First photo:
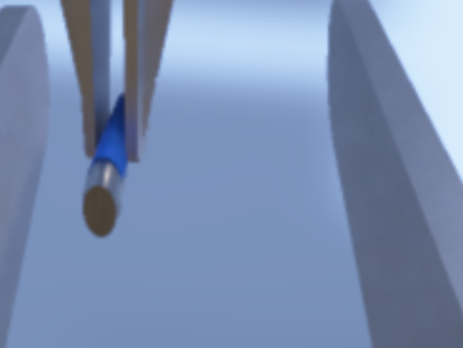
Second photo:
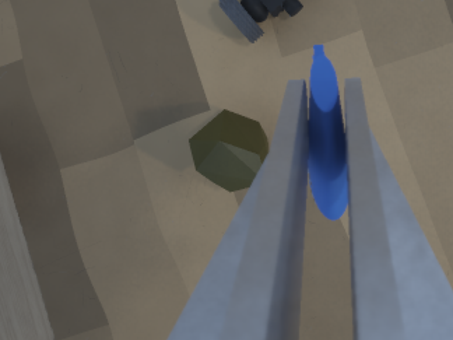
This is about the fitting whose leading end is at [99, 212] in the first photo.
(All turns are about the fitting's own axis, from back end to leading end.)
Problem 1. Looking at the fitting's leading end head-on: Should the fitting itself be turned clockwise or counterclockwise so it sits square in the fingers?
Counterclockwise
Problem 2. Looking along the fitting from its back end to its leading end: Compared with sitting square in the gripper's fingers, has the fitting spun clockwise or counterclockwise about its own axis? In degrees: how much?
Counterclockwise, 5°
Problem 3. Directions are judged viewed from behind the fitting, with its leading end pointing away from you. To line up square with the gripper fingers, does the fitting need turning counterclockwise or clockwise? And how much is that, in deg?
Clockwise, 5°
